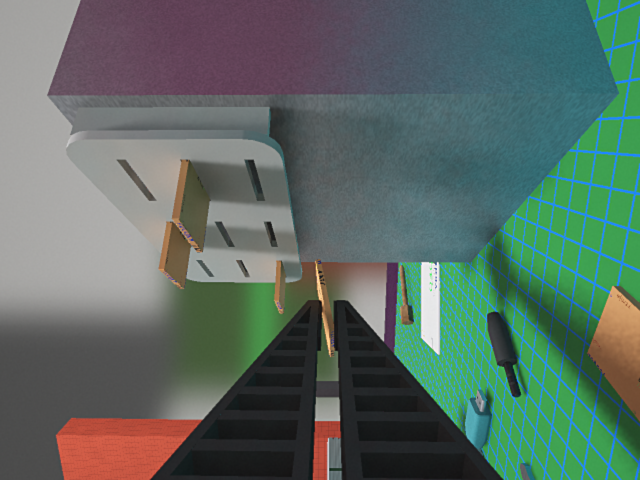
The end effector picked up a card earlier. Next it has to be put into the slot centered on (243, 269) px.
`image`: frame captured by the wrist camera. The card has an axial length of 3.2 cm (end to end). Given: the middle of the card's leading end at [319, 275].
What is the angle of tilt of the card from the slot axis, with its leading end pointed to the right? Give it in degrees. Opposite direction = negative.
-8

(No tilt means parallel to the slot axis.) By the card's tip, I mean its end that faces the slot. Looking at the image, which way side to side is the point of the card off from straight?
Left

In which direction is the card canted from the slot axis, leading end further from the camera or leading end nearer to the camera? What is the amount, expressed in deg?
17° further

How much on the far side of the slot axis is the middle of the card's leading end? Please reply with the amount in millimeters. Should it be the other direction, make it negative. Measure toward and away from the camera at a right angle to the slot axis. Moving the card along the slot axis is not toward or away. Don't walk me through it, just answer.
-28

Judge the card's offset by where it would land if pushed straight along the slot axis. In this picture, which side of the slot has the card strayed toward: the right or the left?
It has strayed toward the right.

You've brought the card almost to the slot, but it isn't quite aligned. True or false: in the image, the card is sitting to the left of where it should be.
False
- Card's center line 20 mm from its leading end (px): [326, 316]
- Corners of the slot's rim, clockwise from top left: [235, 260], [241, 260], [250, 277], [245, 277]
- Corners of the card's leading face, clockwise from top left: [315, 259], [320, 258], [322, 290], [317, 291]
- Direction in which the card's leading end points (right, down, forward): [-0.16, -0.76, 0.64]
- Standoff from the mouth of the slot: 11 mm
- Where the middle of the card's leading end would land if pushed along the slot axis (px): [319, 251]
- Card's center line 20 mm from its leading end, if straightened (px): [318, 321]
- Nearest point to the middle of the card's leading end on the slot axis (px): [241, 291]
